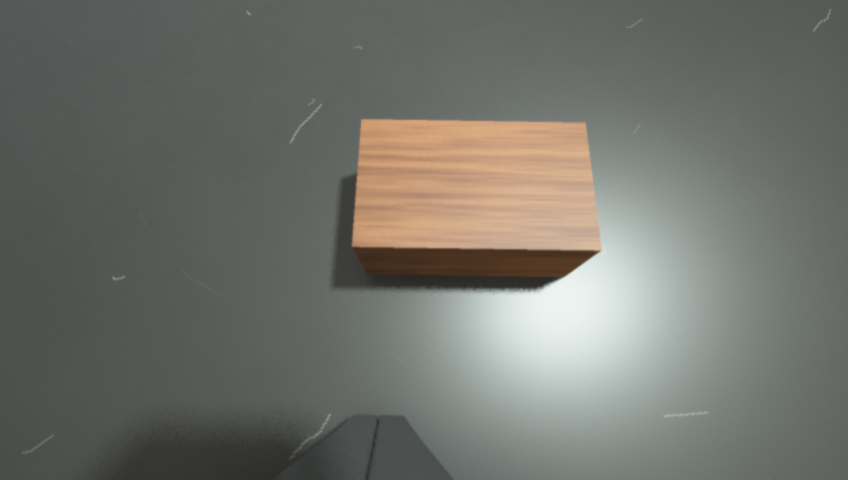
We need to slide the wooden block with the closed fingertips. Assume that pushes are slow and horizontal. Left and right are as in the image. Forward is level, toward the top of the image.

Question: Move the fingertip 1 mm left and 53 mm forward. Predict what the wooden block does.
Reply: It slides, and turns clockwise by about 25° (seen from above).

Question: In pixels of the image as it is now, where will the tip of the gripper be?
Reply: [381, 222]

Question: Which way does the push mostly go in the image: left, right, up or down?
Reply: up
